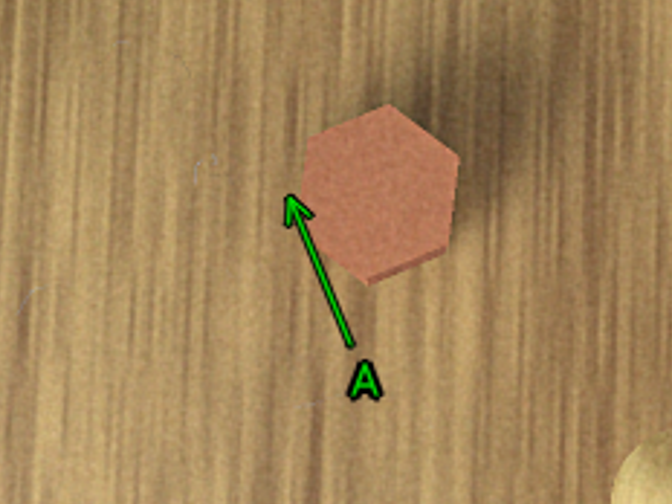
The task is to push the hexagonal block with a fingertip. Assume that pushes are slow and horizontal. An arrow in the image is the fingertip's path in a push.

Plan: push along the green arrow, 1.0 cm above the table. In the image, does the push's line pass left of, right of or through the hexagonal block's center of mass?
Left of it

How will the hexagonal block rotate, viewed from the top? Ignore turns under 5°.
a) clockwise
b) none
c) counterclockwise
a
